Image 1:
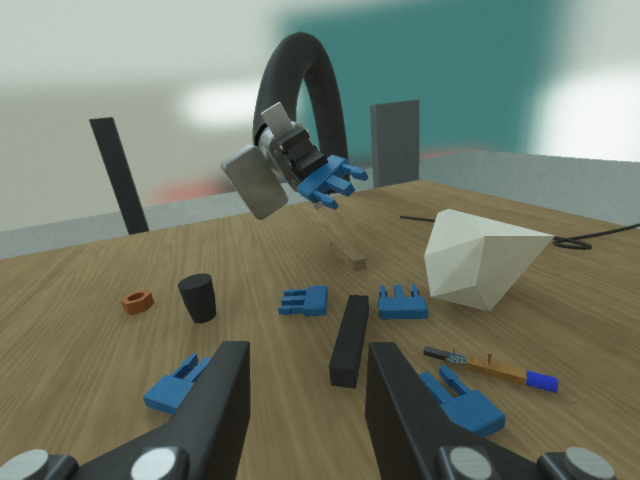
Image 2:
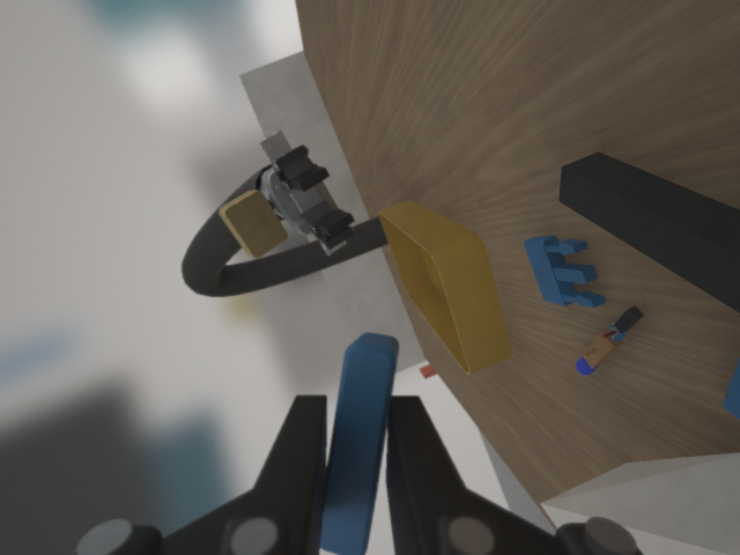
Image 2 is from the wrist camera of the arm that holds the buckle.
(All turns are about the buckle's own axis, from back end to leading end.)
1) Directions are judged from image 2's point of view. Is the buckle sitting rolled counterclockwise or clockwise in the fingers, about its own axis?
clockwise
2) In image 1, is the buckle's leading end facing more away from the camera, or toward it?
toward
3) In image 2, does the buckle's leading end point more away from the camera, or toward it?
away
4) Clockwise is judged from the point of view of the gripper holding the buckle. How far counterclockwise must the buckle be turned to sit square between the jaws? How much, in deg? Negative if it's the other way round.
8
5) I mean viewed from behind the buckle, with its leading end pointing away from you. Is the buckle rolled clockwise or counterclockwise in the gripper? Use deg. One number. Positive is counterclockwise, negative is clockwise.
-8
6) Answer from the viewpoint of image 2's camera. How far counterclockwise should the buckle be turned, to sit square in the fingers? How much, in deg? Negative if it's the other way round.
8
